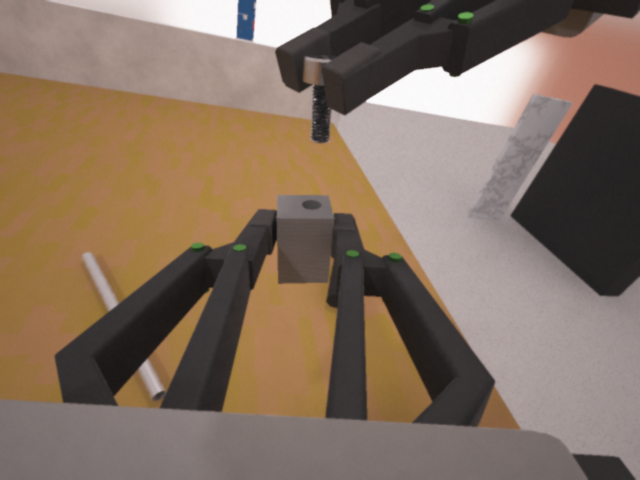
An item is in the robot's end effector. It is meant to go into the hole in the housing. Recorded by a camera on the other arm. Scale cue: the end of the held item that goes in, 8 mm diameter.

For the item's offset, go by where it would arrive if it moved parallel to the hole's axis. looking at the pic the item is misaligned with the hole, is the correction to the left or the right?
to the left
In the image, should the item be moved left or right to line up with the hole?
Left
